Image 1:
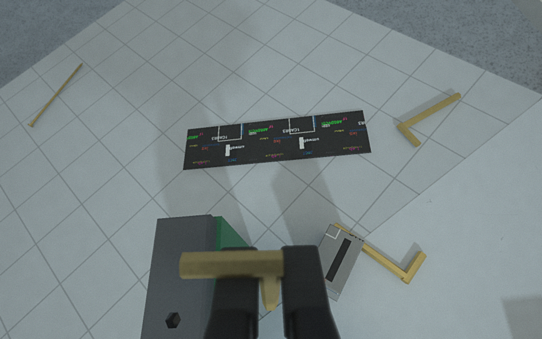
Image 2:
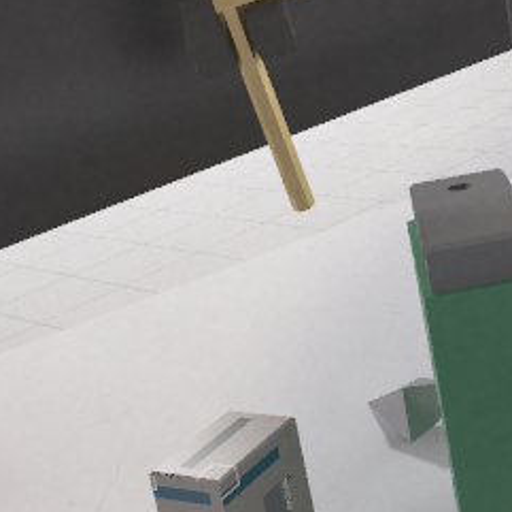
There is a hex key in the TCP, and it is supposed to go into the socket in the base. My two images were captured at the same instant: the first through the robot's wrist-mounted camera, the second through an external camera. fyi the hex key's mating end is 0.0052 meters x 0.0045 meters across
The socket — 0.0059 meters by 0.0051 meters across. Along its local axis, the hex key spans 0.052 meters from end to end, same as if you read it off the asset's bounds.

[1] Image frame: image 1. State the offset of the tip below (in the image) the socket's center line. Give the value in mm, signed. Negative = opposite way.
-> -9.8

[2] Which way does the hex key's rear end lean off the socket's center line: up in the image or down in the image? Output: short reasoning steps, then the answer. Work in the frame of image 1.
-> Tip at (270, 303)
50 mm back along its center line: (269, 261)
If it were straight, that would be at (230, 284)
The difference has a component of 28.1 px up in the image
At about 5.44 px/mm, that's 28.1 / 5.44 = 5.2 mm
Its rear end leans asin(5.2 / 50) = 6° that way, so its tip points down in the image
Final answer: up

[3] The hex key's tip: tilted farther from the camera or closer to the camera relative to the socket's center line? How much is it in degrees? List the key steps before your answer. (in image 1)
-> Tip at (270, 303)
50 mm back along its center line: (269, 261)
If it were straight, that would be at (230, 284)
The difference has a component of 34.3 px closer to the camera
At about 5.05 px/mm, that's 34.3 / 5.05 = 6.8 mm
Its rear end leans asin(6.8 / 50) = 8° that way, so its tip points farther from the camera
Final answer: farther, 8°

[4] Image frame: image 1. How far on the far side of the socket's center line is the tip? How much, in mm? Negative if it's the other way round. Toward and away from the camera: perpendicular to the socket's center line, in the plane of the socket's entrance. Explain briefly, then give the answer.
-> Image 1: tip at (270, 303), socket at (173, 320)
Image 2: tip at (304, 207), socket at (458, 187)
Let g be the gap along the axis, d the offset away from image 1's camera, and s the offset downward in image 1
s ≈ -9.8 mm
In image 1 it looks -30.1 mm out along the axis: 0.42 g + 0.91 d + 0.09 s = -30.1
In image 2 it looks 1.1 mm out along the axis: 0.96 g - 0.03 d + 0.27 s = 1.1
Solving: g = 2.9 mm, d = -33.4 mm
Final answer: -33.4
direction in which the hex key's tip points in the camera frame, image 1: [0.00, 0.53, 0.85]
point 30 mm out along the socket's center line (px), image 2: (437, 58)
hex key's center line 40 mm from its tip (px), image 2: (242, 41)
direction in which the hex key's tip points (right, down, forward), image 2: [0.30, 0.90, 0.30]
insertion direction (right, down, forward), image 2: [0.16, 0.96, 0.22]
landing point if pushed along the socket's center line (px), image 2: (307, 219)
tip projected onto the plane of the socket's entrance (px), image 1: (271, 304)
